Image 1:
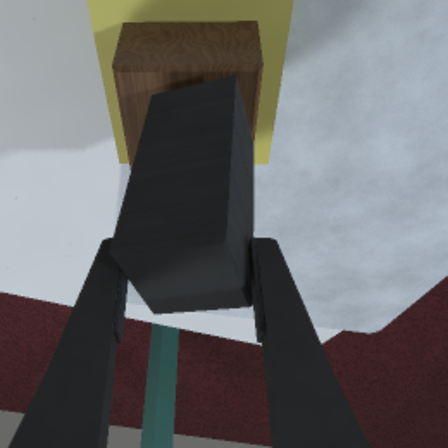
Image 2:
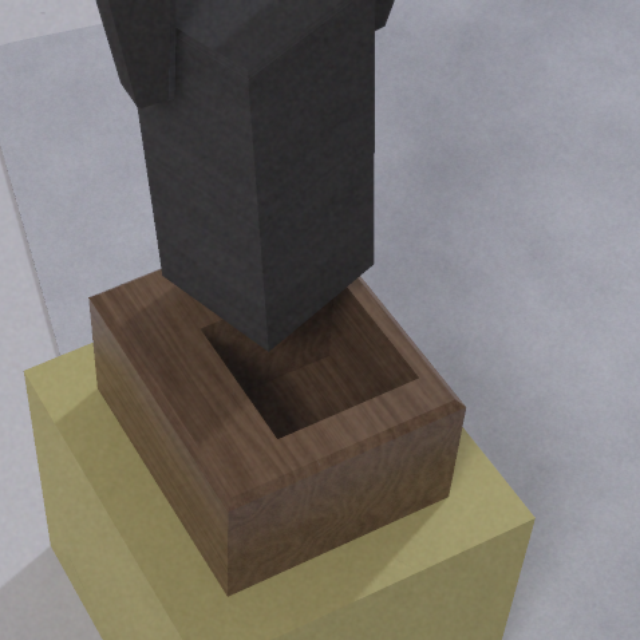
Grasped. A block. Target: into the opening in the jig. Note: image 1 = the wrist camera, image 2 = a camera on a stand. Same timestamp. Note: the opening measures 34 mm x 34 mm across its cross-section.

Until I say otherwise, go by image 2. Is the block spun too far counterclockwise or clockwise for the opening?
Counterclockwise
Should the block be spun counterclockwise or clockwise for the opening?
Clockwise
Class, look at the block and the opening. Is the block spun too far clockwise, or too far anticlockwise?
anticlockwise
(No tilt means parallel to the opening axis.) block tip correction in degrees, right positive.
-4
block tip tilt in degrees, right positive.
4
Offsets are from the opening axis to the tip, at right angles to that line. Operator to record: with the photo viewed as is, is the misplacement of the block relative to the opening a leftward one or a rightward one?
Leftward
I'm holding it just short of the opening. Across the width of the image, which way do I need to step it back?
To the right.
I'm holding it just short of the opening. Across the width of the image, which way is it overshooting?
To the left.
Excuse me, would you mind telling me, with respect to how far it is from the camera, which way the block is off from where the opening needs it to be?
Too far from the camera
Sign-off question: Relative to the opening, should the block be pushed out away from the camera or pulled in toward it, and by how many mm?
In toward the camera, 17 mm
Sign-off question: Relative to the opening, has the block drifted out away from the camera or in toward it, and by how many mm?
Out away from the camera, 17 mm
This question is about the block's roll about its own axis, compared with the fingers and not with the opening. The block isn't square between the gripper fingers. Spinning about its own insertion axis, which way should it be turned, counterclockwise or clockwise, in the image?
clockwise
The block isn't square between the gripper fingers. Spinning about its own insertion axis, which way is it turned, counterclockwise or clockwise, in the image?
counterclockwise
